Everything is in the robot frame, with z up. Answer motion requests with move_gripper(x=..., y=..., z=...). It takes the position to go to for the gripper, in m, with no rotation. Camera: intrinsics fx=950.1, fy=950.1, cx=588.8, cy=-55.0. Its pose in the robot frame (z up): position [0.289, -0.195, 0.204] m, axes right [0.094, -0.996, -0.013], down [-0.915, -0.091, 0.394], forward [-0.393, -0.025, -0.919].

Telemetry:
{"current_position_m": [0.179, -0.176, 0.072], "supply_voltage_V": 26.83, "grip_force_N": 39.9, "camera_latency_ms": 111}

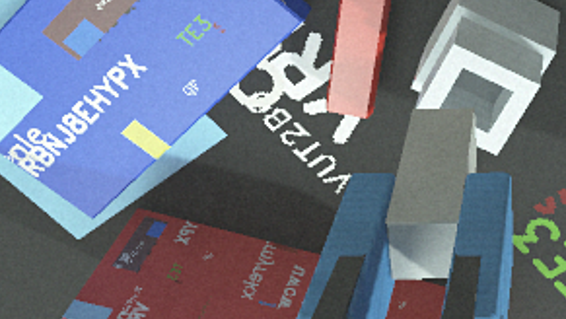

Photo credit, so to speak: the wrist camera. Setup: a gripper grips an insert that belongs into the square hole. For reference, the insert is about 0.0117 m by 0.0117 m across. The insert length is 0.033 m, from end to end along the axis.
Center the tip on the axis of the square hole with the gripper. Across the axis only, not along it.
move_gripper(x=0.175, y=-0.180, z=0.072)
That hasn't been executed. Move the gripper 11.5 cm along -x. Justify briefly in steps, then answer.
Now at [0.179, -0.176, 0.072]
Move by [-0.115, 0.000, 0.000]
x: 0.179 - 0.115 = 0.064
y: -0.176 + 0.000 = -0.176
z: 0.072 + 0.000 = 0.072
Answer: move_gripper(x=0.064, y=-0.176, z=0.072)
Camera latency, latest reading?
111 ms
